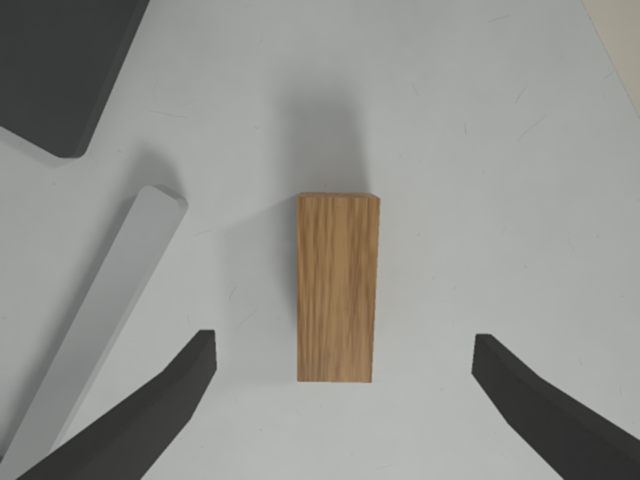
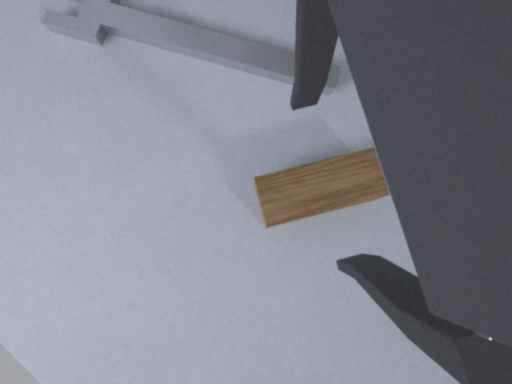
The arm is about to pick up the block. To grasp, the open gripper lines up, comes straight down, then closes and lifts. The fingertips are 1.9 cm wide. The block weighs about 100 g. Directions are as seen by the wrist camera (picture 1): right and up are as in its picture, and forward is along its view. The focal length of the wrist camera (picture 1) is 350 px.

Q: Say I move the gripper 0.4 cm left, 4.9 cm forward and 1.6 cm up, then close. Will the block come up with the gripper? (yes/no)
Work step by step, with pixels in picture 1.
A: Open fingertips: (236, 292) and (427, 295)
Their height above the table: 3.3 cm
Way in: clear.
The fingers overlap it by 0.5 cm from their tips.
Width at the pads: 4.2 cm
Once gripped, the pads press on it head-on.
Weight: about 100 g
Center of mass: (335, 283), 0.2 cm horizontally from the middle of where it's gripped
The pads can hold that.
Answer: yes

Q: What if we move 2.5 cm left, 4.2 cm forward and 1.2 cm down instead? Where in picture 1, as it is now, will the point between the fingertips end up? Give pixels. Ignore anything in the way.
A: (291, 350)

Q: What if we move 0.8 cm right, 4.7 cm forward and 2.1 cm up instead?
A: (353, 286)

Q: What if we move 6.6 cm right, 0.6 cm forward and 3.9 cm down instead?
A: (497, 438)

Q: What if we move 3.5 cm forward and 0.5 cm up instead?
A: (339, 321)

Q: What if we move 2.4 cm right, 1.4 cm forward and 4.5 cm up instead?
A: (394, 243)

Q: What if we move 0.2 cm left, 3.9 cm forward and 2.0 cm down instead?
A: (334, 366)

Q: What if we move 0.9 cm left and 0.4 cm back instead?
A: (322, 355)
